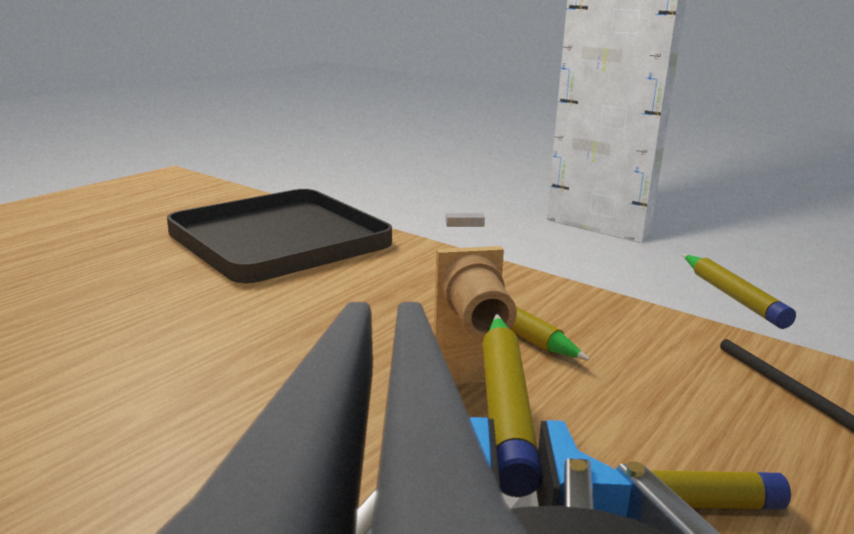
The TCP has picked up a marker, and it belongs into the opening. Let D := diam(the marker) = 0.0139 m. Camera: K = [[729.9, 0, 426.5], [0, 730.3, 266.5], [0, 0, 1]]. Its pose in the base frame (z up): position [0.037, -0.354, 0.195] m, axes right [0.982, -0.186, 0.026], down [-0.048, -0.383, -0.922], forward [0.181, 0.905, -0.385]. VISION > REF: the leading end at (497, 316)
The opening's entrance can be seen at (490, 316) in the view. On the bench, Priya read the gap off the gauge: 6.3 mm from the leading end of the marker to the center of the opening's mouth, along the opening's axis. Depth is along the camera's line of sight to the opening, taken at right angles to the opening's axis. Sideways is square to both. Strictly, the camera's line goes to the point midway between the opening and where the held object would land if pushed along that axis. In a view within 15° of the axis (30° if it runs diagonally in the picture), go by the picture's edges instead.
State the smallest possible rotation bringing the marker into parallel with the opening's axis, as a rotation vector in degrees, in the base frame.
[0, 0, 12]
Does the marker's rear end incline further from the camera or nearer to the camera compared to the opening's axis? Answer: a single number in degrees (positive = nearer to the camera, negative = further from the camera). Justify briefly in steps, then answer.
Leading end at (497, 316)
50 mm back along its center line: (505, 378)
If it were straight, that would be at (535, 378)
The difference has a component of 13.1 px nearer to the camera
At about 2.31 px/mm, that's 13.1 / 2.31 = 5.7 mm
Its rear end leans asin(5.7 / 50) = 7° that way, so its leading end points further from the camera
So: 7
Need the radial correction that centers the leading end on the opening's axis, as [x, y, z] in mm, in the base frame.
[-1.0, 0.0, -3.2]
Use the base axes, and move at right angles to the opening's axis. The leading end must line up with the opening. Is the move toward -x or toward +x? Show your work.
Move to the right ≈ -2.5 mm, along [0.86, 0.00, 0.52]
Move further from the camera ≈ 2.2 mm, along [0.52, 0.00, -0.86]
x: -2.5 × 0.86 + 2.2 × 0.52 = -1.0 mm
So: -x
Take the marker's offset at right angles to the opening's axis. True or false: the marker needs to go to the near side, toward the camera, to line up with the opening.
False
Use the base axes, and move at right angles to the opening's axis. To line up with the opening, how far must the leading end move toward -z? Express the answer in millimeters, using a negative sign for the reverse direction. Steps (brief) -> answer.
Move to the right ≈ -2.5 mm, along [0.86, 0.00, 0.52]
Move further from the camera ≈ 2.2 mm, along [0.52, 0.00, -0.86]
z: -2.5 × 0.52 + 2.2 × -0.86 = -3.2 mm
So: 3.2
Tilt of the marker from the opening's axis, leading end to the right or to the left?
Right
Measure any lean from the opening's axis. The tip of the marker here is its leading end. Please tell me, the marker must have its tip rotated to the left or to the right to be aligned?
To the left.
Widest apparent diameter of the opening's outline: 39 px
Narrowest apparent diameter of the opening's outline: 34 px
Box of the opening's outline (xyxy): [471, 298, 509, 333]
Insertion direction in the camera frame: [-0.19, -0.38, 0.90]
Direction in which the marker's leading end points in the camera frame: [0.03, -0.38, 0.92]
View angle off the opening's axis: 31°
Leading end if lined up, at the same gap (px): (494, 323)
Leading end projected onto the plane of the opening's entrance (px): (493, 309)
